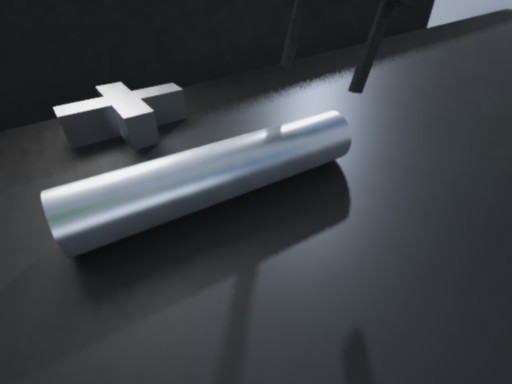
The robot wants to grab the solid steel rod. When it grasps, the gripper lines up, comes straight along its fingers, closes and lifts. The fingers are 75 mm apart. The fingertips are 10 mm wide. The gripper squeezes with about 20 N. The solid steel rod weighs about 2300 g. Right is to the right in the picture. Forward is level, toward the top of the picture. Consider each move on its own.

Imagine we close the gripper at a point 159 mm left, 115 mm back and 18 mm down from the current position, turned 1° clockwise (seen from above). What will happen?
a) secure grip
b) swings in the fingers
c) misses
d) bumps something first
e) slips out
c

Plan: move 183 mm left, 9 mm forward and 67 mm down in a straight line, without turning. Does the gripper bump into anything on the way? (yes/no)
yes
